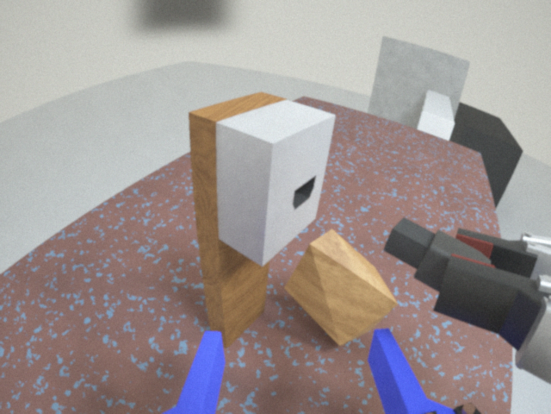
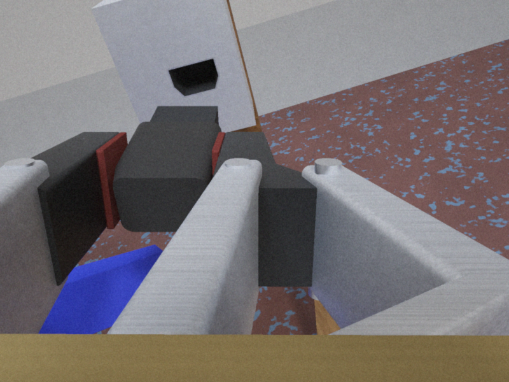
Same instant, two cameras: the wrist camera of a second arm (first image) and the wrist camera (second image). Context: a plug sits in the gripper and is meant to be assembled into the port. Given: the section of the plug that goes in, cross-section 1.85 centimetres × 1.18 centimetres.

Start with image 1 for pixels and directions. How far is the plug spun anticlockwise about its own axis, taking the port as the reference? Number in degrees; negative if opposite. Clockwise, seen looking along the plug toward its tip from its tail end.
-13
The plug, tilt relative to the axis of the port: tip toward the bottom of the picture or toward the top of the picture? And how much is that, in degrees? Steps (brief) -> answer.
Tip at (392, 234)
20 mm back along its center line: (433, 256)
If it were straight, that would be at (434, 254)
The difference has a component of 1.9 px toward the bottom of the picture
At about 2.42 px/mm, that's 1.9 / 2.42 = 0.8 mm
Its tail end leans asin(0.8 / 20) = 2° that way, so its tip points toward the top of the picture
Final answer: 2 degrees up
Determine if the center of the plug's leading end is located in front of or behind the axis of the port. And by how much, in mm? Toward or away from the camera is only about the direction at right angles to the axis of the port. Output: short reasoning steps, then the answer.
Image 1: tip at (392, 234), port at (304, 193)
Image 2: tip at (189, 123), port at (195, 78)
Let g be the gap along the axis, d the offset away from image 1's camera, and s the offset downward in image 1
s ≈ -0.7 mm
In image 1 it looks 41.8 mm out along the axis: 0.92 g + 0.38 d = 41.8
In image 2 it looks 0.7 mm across the axis (right is positive): 0.99 d - 0.14 s = 0.7
Solving: g = 45.2 mm, d = 0.6 mm
Final answer: 0.6 mm behind
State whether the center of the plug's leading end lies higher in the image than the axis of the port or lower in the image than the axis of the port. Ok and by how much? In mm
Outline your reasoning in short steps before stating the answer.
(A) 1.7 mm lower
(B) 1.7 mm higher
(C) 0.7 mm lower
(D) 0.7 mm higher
Tip at (392, 234), port at (304, 193)
Gap along the axis ≈ 45.0 mm
Pushed straight in, it lands at (305, 192)
Its miss has a component of 1.6 px toward the top of the picture
Scale that way ≈ 2.14 px/mm
Offset = 1.6 / 2.14 = 0.7 mm
Final answer: D
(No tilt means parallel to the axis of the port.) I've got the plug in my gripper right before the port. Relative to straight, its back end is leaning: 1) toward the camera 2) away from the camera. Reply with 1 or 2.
1
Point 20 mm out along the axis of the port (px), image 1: (341, 211)
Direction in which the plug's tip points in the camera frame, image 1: [-0.76, -0.44, 0.48]
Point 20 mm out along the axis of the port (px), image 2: (192, 96)
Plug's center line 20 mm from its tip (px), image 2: (179, 154)
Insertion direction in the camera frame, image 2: [-0.06, -0.55, 0.83]
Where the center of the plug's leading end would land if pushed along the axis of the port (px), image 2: (197, 77)
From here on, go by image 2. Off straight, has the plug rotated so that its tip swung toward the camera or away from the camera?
Toward the camera
